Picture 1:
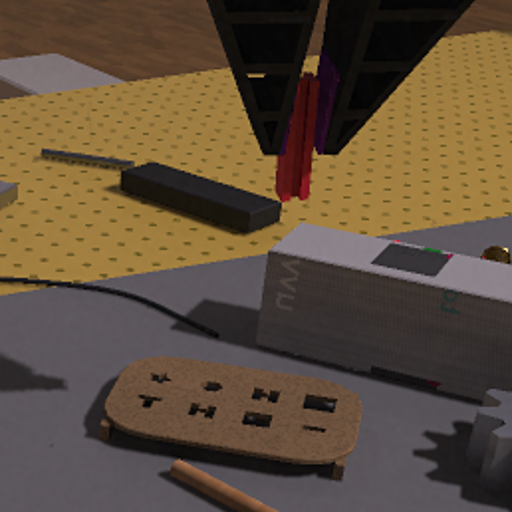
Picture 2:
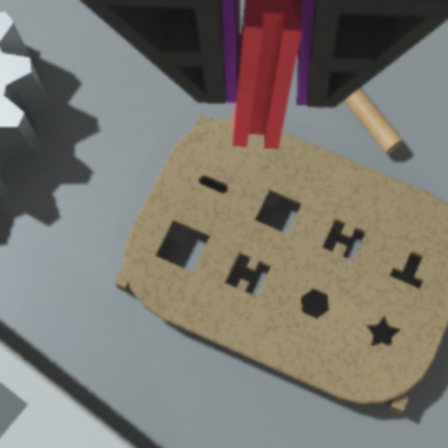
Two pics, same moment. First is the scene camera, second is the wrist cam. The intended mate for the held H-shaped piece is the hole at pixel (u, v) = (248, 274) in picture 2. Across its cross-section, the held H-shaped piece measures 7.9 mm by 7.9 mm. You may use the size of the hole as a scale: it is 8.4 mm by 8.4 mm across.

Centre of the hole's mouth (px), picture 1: [265, 394]
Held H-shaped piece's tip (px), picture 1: [291, 195]
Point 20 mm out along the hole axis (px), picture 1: [273, 339]
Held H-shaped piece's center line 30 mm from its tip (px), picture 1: [300, 92]
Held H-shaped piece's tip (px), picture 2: [256, 127]
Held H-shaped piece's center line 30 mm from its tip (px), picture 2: [271, 21]
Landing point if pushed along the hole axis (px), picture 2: [261, 249]
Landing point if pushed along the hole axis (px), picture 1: [260, 404]
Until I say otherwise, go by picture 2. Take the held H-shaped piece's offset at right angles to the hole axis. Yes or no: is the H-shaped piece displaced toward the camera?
No
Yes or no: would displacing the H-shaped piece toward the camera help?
Yes
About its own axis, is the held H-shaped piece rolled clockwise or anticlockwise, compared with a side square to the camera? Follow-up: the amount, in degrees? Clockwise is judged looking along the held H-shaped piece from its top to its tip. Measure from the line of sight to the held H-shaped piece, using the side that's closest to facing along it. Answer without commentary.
Anticlockwise, 5.2°
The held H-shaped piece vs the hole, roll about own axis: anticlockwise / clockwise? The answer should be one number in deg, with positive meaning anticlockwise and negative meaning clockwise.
22.4
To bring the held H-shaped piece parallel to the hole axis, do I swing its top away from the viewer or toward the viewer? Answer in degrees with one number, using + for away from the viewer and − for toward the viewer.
-4.1
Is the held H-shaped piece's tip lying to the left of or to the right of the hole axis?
Right
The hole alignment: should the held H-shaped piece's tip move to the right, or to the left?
Left
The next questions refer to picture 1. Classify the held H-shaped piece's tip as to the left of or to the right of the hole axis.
Left
